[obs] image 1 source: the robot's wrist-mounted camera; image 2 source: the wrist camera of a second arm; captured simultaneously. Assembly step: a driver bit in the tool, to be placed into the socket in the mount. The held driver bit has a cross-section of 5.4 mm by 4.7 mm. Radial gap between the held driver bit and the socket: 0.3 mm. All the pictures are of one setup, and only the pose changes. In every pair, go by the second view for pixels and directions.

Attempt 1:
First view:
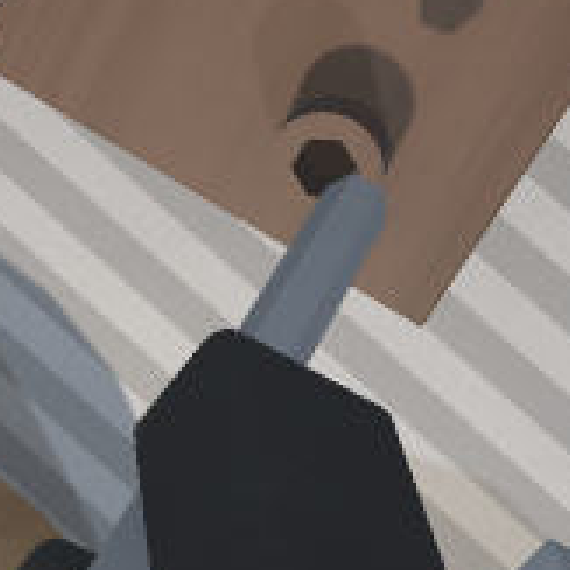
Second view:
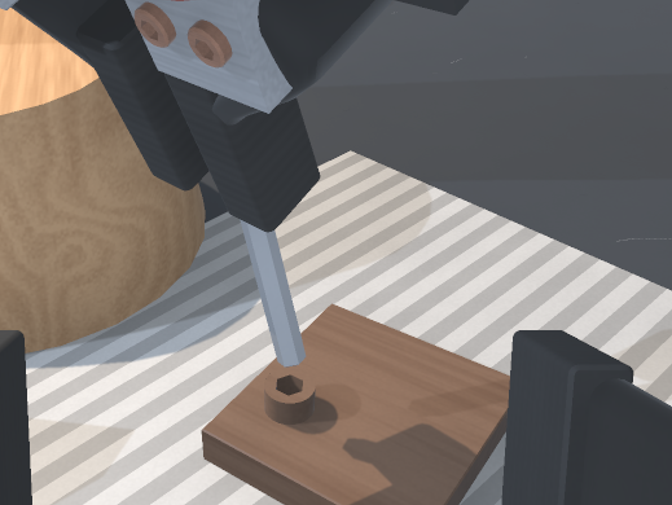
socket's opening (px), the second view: (289, 385)
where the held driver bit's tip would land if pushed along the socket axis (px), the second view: (291, 400)
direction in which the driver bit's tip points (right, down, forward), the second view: [0.25, 0.87, 0.42]

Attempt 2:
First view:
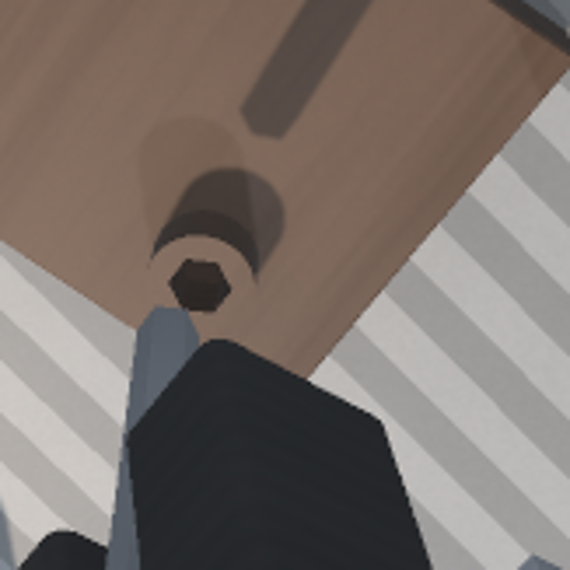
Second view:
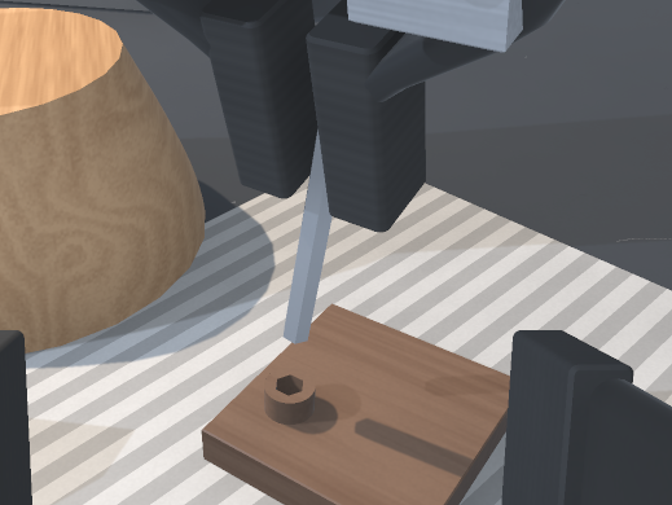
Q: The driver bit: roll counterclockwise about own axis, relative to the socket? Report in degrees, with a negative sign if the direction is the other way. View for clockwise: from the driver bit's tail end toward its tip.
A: -1
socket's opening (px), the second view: (289, 385)
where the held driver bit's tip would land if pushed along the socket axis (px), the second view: (294, 379)
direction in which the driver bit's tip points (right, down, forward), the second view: [-0.07, 0.72, 0.69]

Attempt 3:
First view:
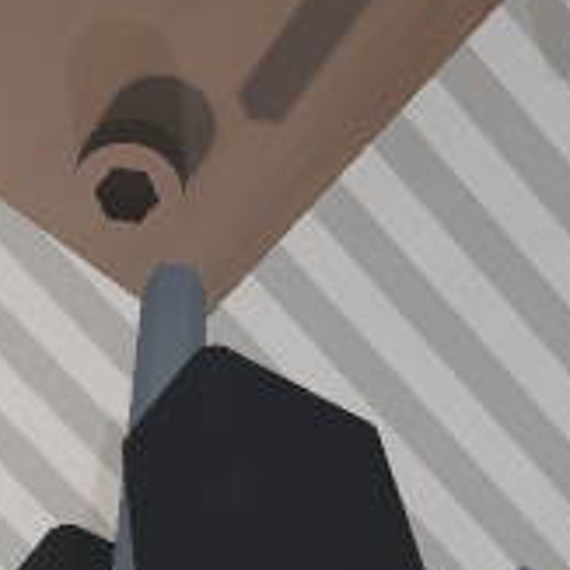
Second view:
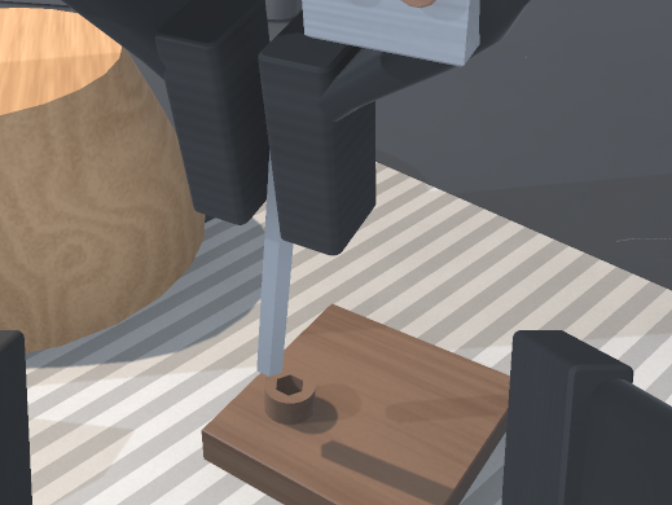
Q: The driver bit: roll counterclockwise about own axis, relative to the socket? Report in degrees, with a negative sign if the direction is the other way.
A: 4
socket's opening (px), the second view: (289, 385)
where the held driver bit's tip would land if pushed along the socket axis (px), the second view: (269, 403)
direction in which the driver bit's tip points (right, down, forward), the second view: [-0.02, 0.76, 0.65]

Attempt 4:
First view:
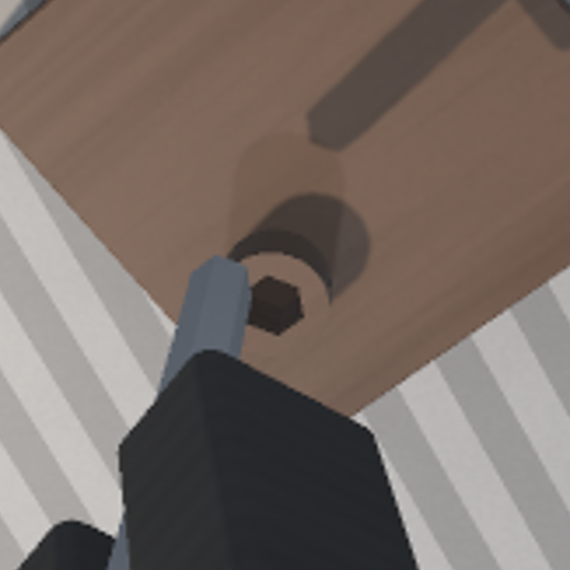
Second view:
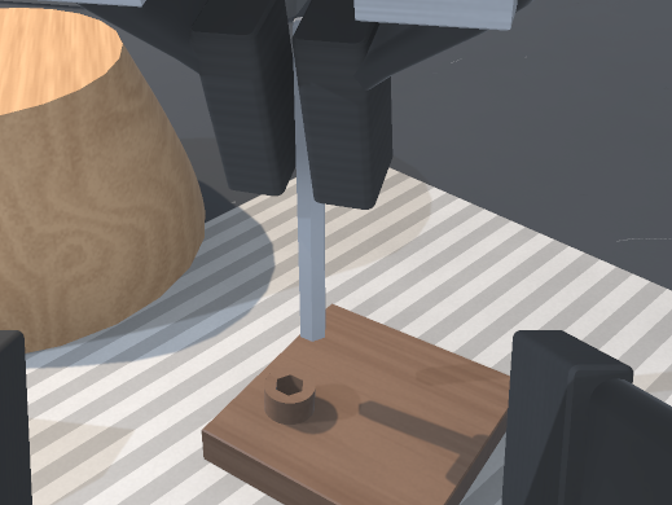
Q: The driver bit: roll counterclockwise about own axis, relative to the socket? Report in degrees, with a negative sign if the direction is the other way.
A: -1
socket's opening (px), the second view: (289, 385)
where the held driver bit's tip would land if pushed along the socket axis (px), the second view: (311, 367)
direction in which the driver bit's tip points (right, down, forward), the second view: [0.08, 0.79, 0.61]

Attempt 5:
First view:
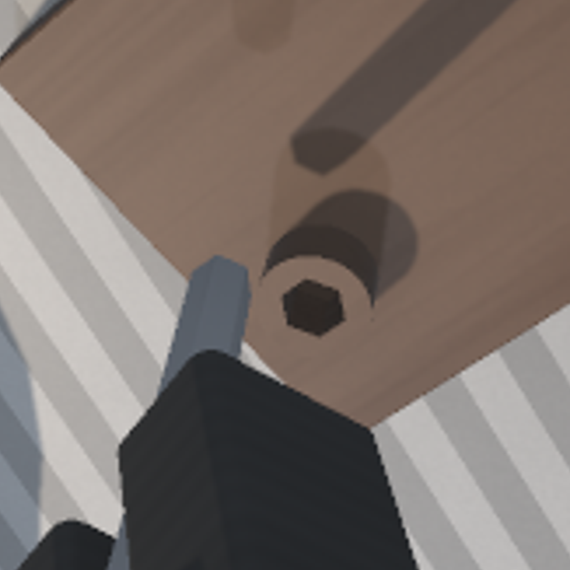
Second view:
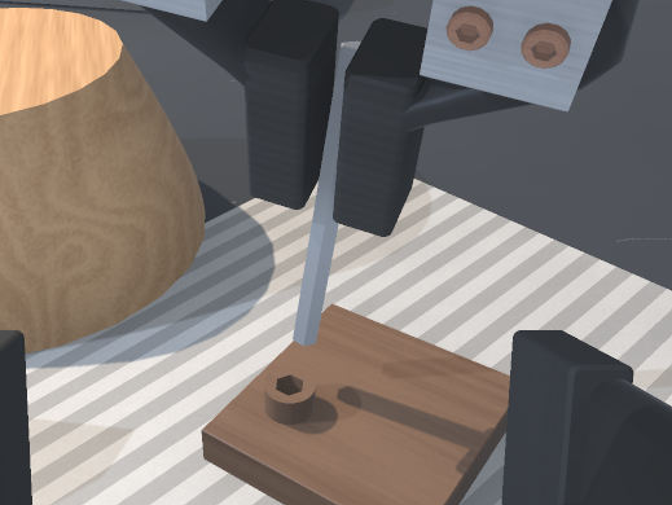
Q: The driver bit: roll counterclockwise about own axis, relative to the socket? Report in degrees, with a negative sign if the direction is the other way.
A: -3
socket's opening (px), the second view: (289, 385)
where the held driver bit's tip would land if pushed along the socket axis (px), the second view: (304, 357)
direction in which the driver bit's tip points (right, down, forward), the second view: [-0.06, 0.75, 0.66]
